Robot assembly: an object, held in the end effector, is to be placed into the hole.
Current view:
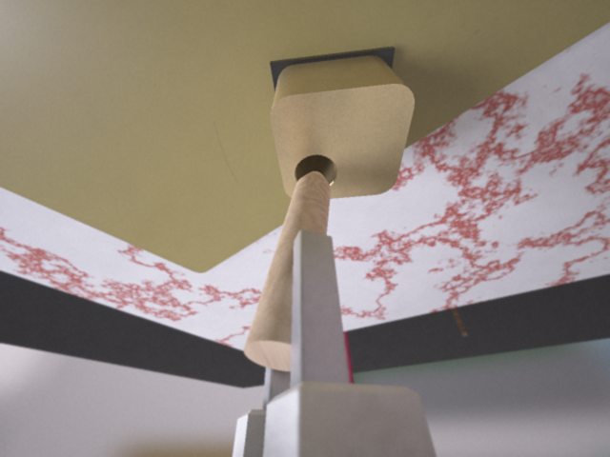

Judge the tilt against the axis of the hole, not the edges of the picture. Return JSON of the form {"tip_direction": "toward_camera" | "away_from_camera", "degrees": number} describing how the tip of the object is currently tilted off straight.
{"tip_direction": "away_from_camera", "degrees": 8}
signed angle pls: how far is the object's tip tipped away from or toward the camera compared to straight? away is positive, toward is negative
+8°
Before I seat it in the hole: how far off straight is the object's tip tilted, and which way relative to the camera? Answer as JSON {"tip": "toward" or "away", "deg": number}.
{"tip": "away", "deg": 8}
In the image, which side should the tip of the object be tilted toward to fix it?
Left
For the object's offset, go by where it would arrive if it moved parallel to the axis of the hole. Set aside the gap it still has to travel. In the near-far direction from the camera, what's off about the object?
It's too far from the camera.
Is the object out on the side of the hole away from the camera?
Yes
